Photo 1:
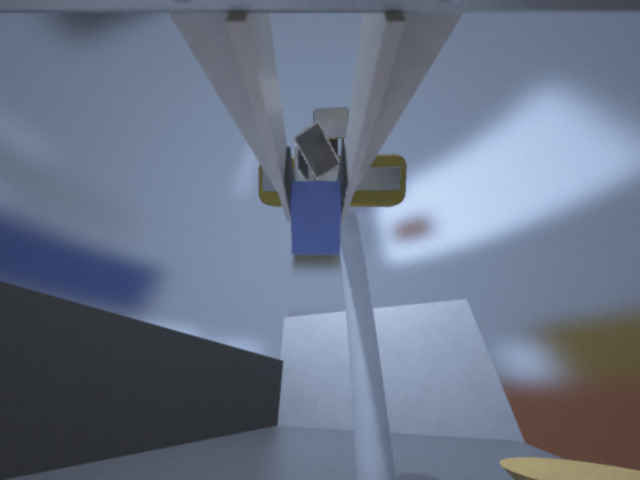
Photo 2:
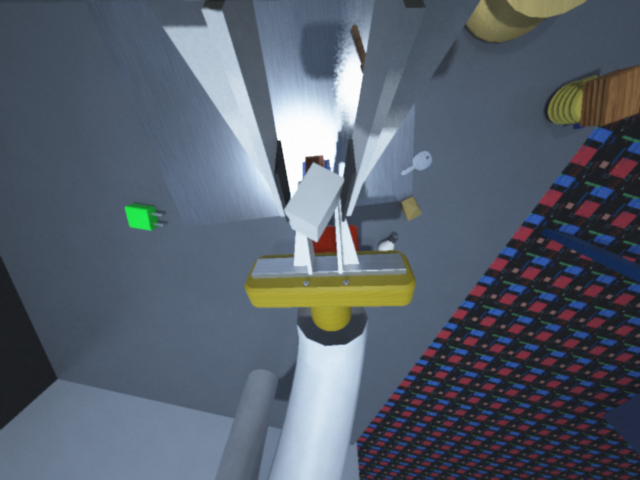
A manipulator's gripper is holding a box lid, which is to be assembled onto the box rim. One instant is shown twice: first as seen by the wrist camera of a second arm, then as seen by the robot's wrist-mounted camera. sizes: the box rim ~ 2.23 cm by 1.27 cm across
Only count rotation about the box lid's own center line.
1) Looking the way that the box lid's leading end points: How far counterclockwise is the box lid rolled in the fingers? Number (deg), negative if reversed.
-29.3
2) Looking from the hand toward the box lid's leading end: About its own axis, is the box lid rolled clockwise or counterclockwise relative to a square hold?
clockwise
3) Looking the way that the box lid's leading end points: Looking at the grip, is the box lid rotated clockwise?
yes
